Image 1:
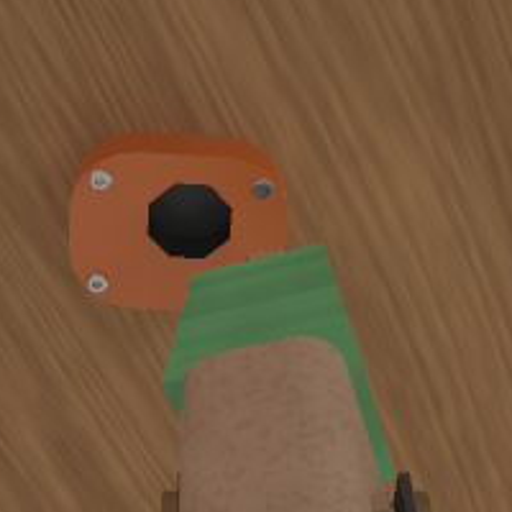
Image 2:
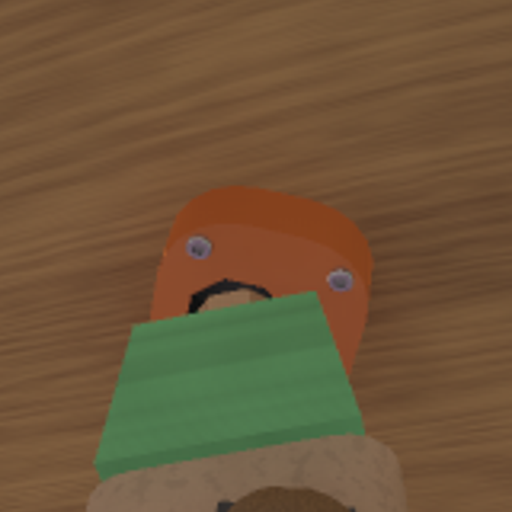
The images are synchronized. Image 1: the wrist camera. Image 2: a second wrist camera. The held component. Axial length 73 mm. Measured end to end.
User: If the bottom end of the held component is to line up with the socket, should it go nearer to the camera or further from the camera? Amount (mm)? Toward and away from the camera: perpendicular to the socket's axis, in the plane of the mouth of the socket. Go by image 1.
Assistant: nearer, 2 mm

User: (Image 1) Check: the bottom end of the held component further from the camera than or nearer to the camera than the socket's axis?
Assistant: further

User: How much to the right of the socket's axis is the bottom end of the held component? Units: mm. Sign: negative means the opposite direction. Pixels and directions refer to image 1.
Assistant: 14

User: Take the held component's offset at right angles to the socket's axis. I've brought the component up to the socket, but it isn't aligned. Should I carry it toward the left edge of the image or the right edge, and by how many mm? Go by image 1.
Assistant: The left edge, 14 mm

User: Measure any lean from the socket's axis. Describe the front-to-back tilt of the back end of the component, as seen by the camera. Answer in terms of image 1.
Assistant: Leaning away from the camera

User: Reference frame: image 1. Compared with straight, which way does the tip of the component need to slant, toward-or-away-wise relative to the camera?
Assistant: Away from the camera
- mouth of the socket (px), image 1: (189, 221)
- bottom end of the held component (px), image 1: (274, 279)
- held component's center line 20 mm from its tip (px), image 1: (279, 359)
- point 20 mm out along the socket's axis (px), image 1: (188, 273)
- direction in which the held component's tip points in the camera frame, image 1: [0.00, -0.77, 0.64]
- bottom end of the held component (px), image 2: (238, 327)
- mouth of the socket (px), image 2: (236, 321)
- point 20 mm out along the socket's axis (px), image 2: (217, 406)
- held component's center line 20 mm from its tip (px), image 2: (245, 427)
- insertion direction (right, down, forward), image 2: [0.18, -0.74, 0.64]
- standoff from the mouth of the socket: 19 mm
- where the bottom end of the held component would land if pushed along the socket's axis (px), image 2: (256, 247)
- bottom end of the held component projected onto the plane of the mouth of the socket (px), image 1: (268, 229)

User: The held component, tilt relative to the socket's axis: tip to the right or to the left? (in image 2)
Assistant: left

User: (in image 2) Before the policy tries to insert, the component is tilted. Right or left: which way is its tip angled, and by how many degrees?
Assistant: Left, 10 degrees

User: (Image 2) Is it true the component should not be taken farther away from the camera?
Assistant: No

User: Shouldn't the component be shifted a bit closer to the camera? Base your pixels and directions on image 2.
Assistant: No
